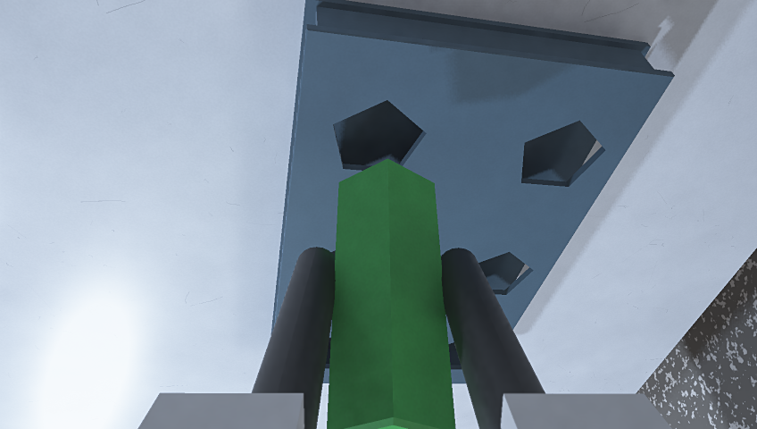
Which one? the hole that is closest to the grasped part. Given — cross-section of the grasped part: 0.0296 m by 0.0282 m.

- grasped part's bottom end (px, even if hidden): (386, 189)
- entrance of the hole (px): (377, 141)
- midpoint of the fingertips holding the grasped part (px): (387, 270)
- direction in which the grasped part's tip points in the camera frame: [-0.01, -0.79, 0.61]
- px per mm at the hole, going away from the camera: 2.3
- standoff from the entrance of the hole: 25.0 mm
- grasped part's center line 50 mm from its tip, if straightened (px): (407, 323)
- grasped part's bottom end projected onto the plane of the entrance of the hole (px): (378, 140)

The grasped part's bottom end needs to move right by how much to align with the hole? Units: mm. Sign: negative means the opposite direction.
-0.4

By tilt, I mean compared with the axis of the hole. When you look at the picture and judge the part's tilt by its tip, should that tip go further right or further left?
The tip should go further left.

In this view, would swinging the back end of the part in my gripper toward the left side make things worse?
Yes

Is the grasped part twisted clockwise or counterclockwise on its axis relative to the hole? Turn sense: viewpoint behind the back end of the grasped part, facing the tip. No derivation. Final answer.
counterclockwise

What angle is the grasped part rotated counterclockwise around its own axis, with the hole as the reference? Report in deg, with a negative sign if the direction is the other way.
10

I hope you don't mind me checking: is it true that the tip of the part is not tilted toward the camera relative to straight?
No

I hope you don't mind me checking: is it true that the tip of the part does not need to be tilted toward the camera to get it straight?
Yes
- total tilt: 8°
